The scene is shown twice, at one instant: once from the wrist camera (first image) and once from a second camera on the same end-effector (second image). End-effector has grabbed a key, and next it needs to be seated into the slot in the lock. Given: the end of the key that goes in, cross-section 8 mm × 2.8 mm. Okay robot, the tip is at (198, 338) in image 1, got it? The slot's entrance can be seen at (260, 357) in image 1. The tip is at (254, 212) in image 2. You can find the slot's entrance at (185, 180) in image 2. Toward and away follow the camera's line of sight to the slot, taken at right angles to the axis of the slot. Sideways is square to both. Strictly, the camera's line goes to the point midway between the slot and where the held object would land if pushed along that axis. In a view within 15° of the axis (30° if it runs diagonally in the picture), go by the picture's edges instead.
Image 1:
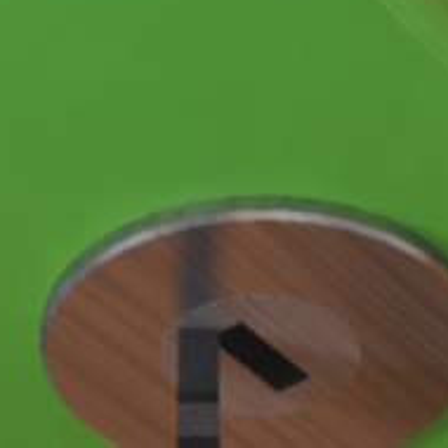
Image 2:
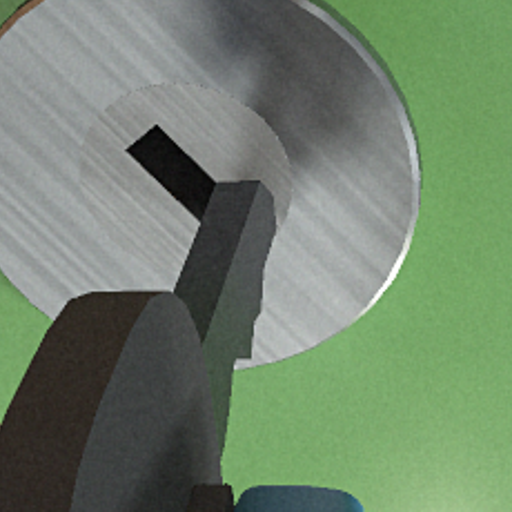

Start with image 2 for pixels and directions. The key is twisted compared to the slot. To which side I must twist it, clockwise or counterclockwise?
Counterclockwise

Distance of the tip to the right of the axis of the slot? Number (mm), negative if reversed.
+5

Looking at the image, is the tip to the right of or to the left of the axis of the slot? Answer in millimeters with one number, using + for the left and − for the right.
-5

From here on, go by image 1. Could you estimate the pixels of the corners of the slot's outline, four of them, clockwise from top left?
(206, 337), (241, 320), (312, 377), (277, 392)

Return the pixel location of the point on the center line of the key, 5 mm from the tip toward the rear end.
(198, 402)

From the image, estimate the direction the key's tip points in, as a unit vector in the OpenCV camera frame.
[0.00, -0.63, 0.78]

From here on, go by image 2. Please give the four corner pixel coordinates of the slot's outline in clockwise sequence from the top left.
(124, 149), (156, 123), (245, 209), (213, 234)

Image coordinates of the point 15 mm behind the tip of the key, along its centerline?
(207, 347)

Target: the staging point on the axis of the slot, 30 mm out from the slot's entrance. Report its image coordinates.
(50, 488)

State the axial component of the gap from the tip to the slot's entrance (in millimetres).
0

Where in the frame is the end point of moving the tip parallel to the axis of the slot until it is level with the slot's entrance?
(254, 210)

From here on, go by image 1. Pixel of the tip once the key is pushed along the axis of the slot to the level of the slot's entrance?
(198, 336)

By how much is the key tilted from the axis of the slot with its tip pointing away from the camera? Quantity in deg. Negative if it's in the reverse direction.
0
